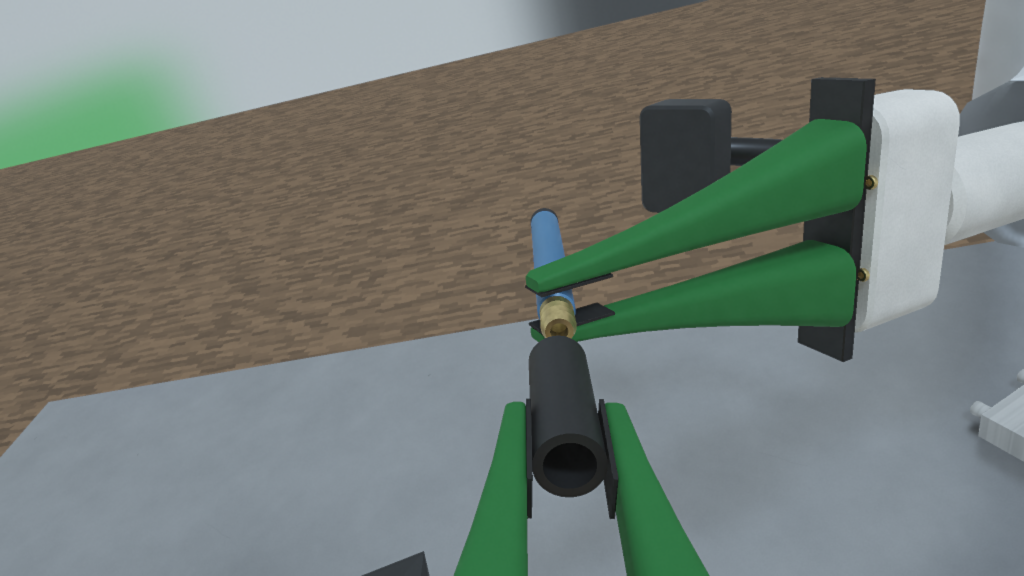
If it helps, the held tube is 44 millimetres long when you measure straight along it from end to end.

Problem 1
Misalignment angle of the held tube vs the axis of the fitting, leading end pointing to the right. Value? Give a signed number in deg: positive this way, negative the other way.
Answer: 0
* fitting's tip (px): [559, 331]
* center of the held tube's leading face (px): [557, 361]
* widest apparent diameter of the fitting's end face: 29 px
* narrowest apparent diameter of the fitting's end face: 26 px
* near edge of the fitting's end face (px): [557, 318]
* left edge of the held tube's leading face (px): [528, 365]
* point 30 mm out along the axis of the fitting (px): [566, 384]
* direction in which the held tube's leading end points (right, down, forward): [0.01, -0.36, 0.93]
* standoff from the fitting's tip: 18 mm
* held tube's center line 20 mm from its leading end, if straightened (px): [562, 401]
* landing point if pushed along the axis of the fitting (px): [553, 331]
